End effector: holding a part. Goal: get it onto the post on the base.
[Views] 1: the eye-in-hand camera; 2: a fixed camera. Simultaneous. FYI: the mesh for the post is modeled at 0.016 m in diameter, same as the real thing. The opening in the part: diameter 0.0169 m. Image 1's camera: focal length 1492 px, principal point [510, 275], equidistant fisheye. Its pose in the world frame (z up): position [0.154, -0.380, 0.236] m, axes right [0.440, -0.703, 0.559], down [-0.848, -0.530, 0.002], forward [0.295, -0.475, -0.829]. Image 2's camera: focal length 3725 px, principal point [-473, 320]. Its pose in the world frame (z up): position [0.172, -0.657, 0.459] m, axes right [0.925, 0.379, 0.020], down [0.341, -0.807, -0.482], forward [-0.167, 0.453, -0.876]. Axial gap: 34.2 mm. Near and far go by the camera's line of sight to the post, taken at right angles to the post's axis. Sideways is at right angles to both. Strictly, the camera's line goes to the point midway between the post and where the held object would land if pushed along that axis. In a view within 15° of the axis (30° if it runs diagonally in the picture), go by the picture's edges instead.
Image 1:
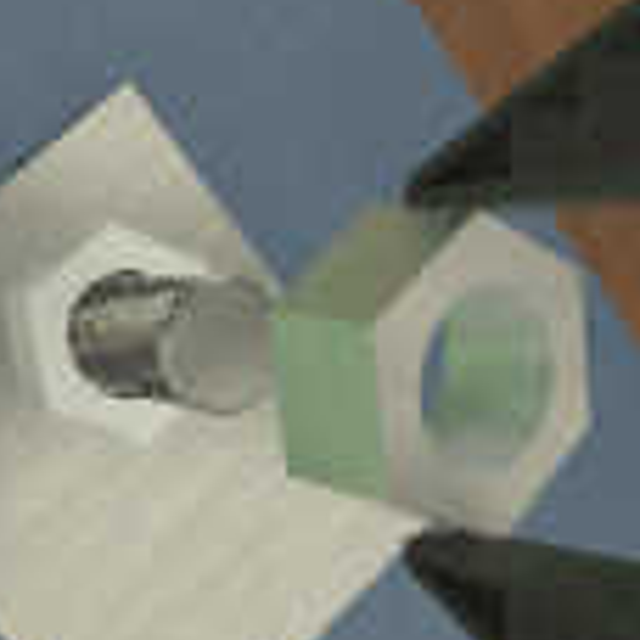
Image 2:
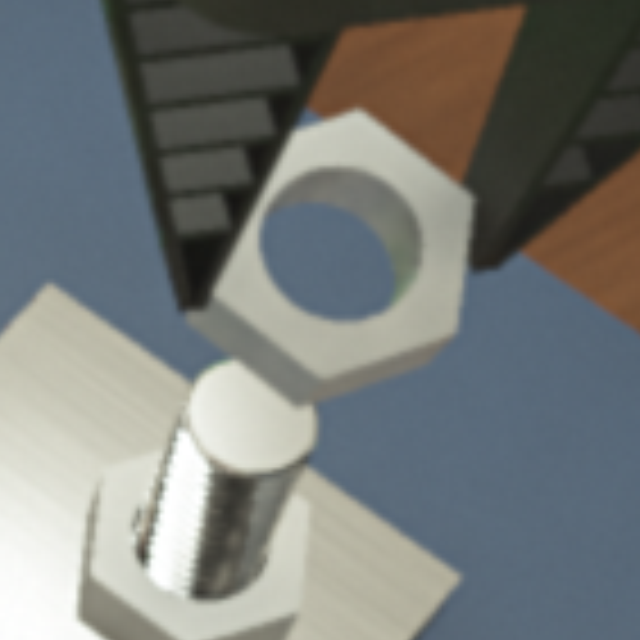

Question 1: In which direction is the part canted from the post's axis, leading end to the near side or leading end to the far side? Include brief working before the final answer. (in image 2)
If it were straight, the part would be seen about 32° from end-on
It's seen about 19° from end-on
Its tail end leans 32 - 19 = 13° to the near side, so its leading end points to the far side
Answer: Far side
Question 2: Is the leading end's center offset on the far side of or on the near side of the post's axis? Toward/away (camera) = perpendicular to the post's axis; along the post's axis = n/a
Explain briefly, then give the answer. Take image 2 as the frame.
Image 2: leading end at [315, 278], post at [252, 415]
Image 1: leading end at [382, 361], post at [226, 345]
Let g be the gap along the axis, d the offset away from image 2's camera, and s the offset to the right in image 2
s ≈ 0.6 mm
In image 2 it looks 16.1 mm out along the axis: 0.5 g + 0.87 d = 16.1
In image 1 it looks 14.5 mm out along the axis: 0.39 g - 0.82 d + 0.42 s = 14.5
Solving: g = 34.2 mm, d = -1.1 mm
Answer: Near side
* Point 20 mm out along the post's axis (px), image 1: [304, 354]
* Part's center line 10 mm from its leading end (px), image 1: [460, 374]
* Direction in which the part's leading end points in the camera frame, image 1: [-0.74, -0.07, 0.67]
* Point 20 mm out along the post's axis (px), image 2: [286, 332]
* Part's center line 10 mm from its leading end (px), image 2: [334, 252]
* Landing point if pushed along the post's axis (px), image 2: [254, 423]
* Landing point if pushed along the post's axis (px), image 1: [235, 345]
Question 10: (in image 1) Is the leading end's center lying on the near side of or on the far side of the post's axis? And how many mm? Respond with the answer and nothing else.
1.1 mm to the far side
